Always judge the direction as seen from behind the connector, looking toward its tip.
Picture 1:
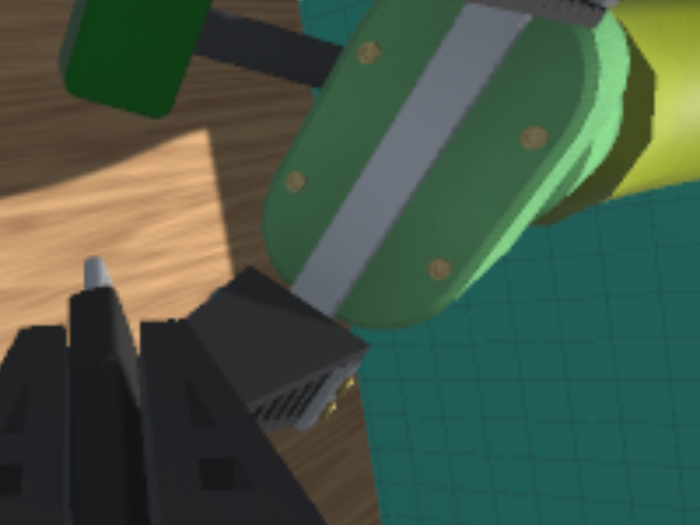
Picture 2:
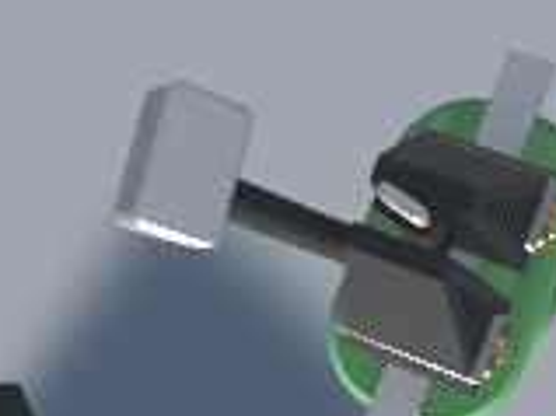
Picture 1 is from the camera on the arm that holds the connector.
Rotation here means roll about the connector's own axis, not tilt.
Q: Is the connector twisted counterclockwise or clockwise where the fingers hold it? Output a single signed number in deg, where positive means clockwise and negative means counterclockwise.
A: -14

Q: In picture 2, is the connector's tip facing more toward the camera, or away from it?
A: toward

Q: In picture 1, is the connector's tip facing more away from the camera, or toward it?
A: away
